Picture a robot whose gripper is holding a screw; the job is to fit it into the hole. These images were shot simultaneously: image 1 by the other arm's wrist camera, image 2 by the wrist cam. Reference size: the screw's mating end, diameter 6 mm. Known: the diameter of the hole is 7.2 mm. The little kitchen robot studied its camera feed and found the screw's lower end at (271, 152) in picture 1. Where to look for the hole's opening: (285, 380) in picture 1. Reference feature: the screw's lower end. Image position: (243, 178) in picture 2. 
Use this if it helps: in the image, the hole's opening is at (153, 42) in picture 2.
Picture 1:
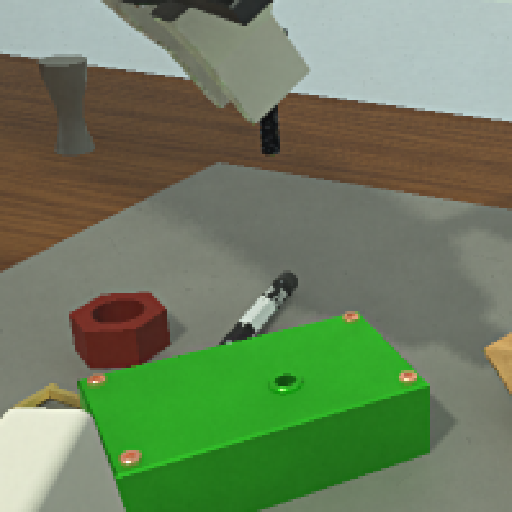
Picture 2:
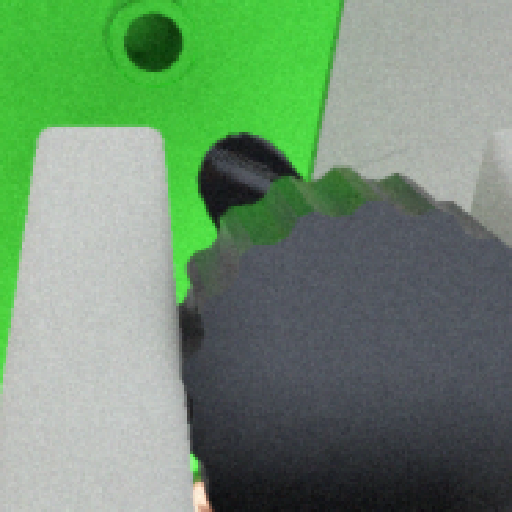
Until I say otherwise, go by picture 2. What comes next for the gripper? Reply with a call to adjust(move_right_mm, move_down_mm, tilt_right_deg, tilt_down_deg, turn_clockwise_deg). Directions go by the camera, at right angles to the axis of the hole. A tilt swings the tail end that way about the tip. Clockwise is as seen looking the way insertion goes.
adjust(-0.1, 0.0, 0, -1, 0)
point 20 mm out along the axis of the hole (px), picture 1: (282, 327)
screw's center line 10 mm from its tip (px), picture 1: (268, 120)
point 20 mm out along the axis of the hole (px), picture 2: (166, 62)
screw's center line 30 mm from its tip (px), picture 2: (341, 337)
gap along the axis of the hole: 0.0804 m
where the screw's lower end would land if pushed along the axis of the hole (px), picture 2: (154, 42)
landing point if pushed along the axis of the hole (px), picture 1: (285, 380)
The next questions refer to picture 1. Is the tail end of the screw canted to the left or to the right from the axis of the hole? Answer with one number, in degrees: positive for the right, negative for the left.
-1
